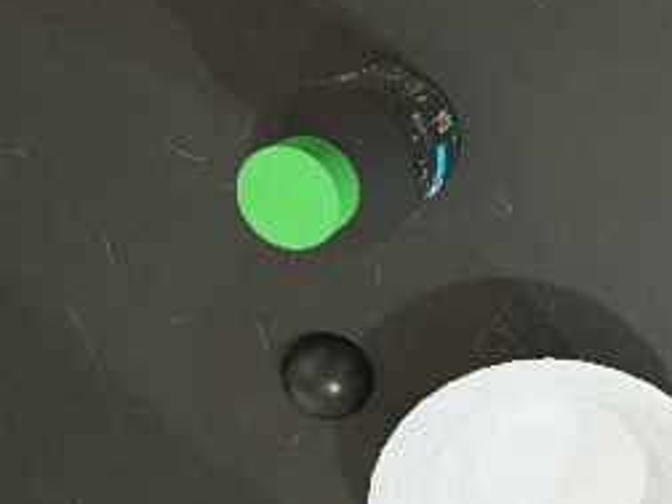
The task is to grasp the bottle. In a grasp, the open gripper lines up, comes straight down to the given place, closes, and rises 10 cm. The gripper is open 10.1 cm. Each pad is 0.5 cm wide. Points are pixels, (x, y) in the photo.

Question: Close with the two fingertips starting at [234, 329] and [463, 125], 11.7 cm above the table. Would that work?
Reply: No.
